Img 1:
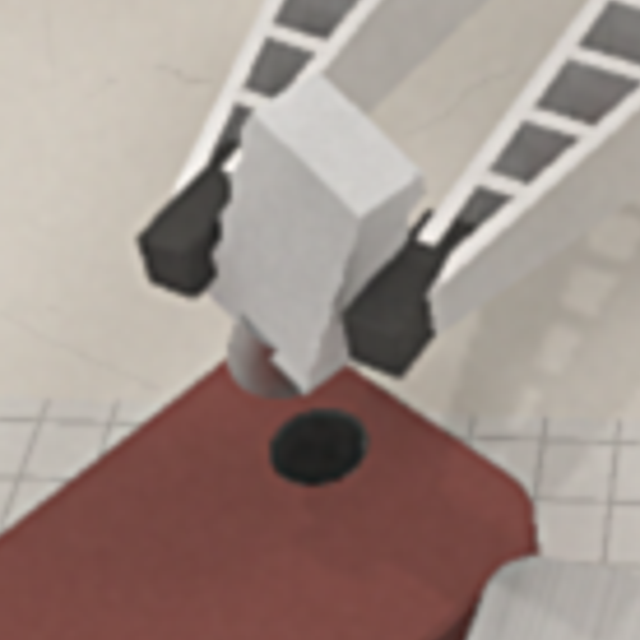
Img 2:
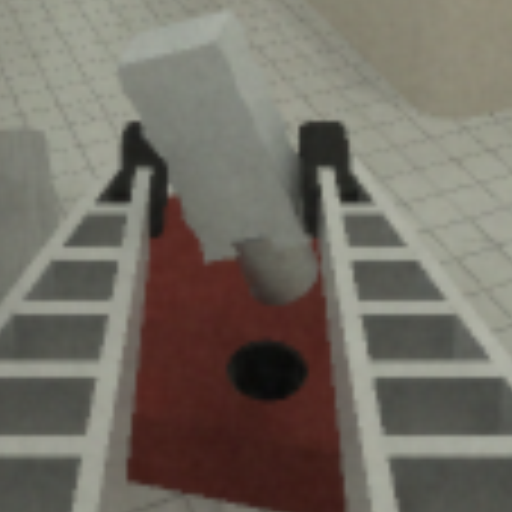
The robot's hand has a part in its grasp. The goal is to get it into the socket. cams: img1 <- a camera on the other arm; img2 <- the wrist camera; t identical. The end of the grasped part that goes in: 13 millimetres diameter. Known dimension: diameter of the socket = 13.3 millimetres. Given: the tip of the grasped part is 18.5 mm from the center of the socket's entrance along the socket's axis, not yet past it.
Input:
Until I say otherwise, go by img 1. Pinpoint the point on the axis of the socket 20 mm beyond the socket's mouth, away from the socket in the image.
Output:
(296, 353)
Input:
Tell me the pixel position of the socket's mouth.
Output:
(318, 446)
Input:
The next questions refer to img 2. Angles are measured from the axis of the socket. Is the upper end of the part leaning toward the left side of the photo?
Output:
Yes
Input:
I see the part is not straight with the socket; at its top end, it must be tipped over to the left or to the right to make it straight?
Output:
It must be tipped to the right.
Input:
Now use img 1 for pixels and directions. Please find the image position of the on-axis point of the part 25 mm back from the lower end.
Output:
(302, 262)
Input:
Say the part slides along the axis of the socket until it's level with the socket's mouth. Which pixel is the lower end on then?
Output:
(295, 445)
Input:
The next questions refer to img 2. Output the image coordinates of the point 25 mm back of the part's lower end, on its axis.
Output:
(233, 165)
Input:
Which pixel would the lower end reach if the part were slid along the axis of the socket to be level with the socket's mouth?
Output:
(284, 364)
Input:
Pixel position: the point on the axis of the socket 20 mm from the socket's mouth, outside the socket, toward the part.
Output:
(268, 277)
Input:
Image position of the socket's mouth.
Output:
(267, 369)
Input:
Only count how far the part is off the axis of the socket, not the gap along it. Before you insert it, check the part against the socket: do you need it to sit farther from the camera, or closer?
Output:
Closer
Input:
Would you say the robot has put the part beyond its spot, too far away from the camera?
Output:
Yes
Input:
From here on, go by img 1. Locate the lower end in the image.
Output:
(274, 359)
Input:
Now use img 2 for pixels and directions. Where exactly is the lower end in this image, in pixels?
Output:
(285, 279)
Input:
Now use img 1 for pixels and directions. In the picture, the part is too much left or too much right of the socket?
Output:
Too much left
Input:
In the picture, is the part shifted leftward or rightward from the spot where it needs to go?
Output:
It's shifted leftward.
